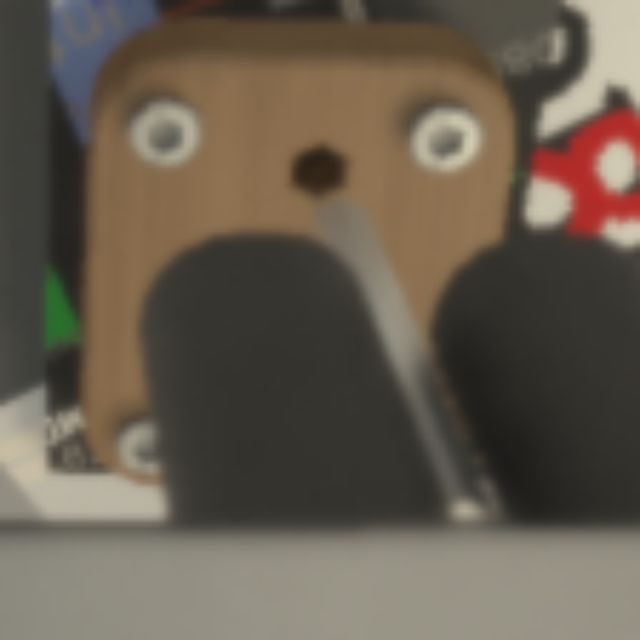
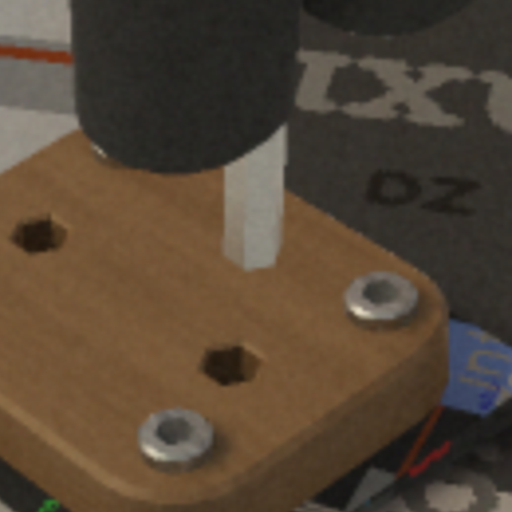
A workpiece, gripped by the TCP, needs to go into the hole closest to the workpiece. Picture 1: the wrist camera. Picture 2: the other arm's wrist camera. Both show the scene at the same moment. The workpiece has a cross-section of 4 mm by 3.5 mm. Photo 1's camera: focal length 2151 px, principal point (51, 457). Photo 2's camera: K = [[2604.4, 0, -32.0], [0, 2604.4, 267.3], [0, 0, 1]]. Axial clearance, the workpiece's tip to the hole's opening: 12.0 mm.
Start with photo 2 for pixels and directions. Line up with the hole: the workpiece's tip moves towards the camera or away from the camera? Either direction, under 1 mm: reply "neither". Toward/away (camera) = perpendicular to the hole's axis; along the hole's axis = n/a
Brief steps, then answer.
Photo 2: tip at (252, 251), hole at (232, 362)
Photo 1: tip at (338, 221), hole at (318, 172)
Let g be the gap along the axis, d the offset away from photo 2's camera, and s the offset to the right in photo 2
s ≈ 1.9 mm
In photo 2 it looks 7.4 mm out along the axis: 0.74 g + 0.67 d = 7.4
In photo 1 it looks 0.8 mm across the axis (right is positive): -0.81 d - 0.58 s = 0.8
Solving: g = 12.1 mm, d = -2.3 mm
=> Away
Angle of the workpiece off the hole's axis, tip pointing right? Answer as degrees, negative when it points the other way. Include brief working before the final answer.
Tip at (252, 251)
10 mm back along its center line: (255, 147)
If it were straight, that would be at (245, 133)
The difference has a component of 9.1 px right
At about 15.57 px/mm, that's 9.1 / 15.57 = 0.6 mm
Its tail end leans asin(0.6 / 10) = 3° that way, so its tip points left
=> -3
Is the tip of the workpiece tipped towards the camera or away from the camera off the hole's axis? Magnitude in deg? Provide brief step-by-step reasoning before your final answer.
Tip at (252, 251)
10 mm back along its center line: (255, 147)
If it were straight, that would be at (245, 133)
The difference has a component of 13.4 px towards the camera
At about 9.4 px/mm, that's 13.4 / 9.4 = 1.4 mm
Its tail end leans asin(1.4 / 10) = 8° that way, so its tip points away from the camera
=> Away, 8°
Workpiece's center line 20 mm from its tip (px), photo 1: (389, 350)
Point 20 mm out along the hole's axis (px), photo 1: (343, 323)
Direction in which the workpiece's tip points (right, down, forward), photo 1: [-0.03, -0.48, 0.88]
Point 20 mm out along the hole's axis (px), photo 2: (216, 138)
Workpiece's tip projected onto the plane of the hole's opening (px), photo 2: (260, 382)
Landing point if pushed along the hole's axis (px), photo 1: (323, 136)
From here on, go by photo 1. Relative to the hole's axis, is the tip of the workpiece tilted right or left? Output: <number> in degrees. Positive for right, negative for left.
-5
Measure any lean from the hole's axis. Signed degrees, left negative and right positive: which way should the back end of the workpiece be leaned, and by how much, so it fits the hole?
-5°
